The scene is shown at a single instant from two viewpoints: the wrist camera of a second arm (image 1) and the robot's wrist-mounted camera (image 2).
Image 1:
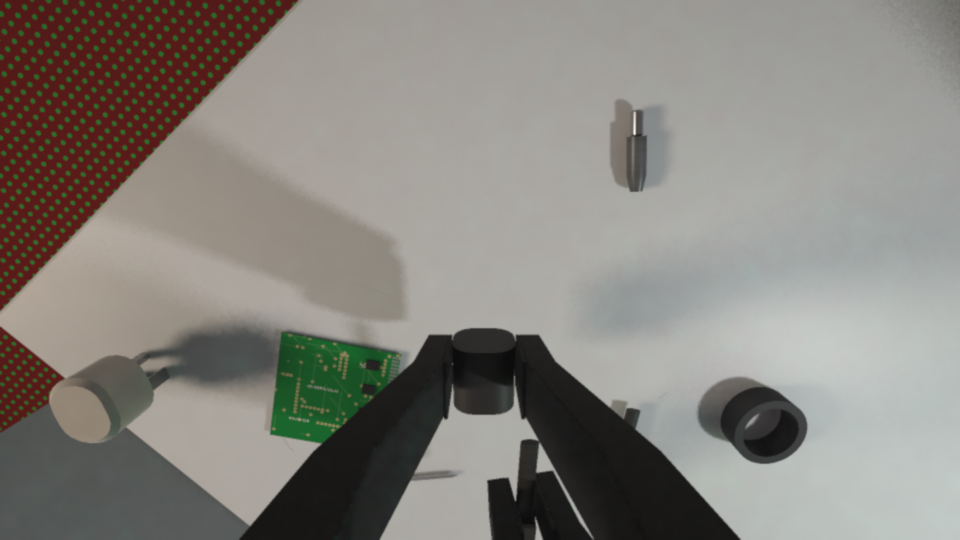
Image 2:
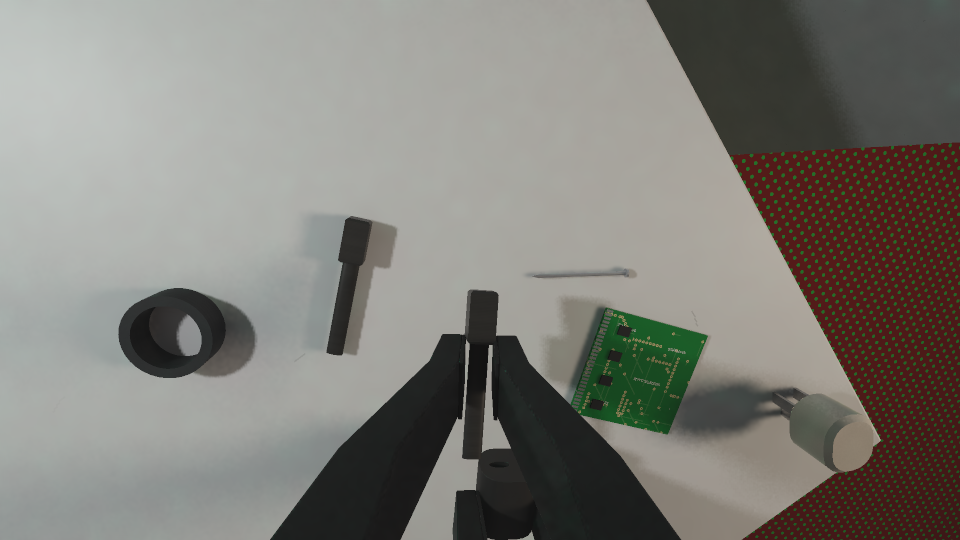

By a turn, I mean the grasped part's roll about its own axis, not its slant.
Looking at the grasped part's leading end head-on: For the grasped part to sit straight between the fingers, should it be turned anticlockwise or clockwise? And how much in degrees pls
Anticlockwise, 8.1°
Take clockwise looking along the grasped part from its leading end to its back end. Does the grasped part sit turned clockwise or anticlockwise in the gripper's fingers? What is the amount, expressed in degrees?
Clockwise, 8.1°
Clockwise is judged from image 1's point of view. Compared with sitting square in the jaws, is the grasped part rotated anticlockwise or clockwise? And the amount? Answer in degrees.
Clockwise, 8.1°
